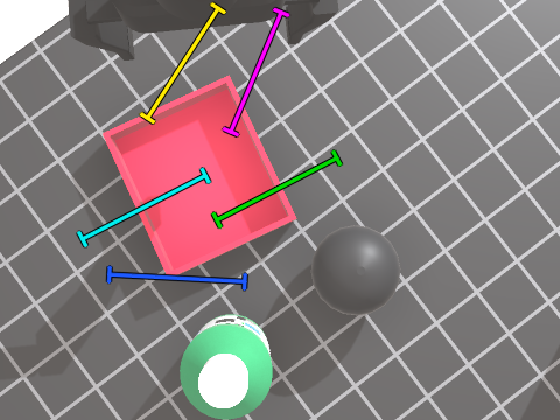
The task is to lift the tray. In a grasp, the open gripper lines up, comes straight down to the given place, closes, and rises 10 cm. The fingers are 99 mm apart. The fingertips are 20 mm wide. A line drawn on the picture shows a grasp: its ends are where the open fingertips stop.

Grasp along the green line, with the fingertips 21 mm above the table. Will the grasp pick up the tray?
Yes.
